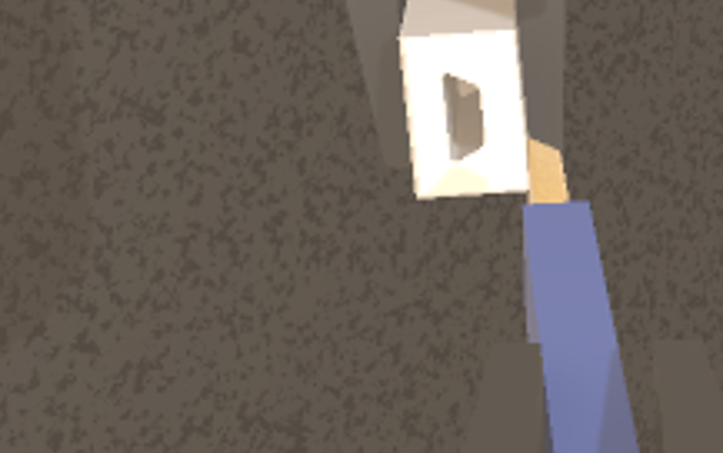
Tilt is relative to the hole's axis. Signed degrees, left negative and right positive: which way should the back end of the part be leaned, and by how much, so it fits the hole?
-4.2°
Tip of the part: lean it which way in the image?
Right
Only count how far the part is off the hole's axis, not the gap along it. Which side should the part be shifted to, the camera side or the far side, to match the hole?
The camera side, 1.2 mm.
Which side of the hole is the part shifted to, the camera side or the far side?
The far side, 1.2 mm.
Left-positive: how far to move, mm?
5.8 mm
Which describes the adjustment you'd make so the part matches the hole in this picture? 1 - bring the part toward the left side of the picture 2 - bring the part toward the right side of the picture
1
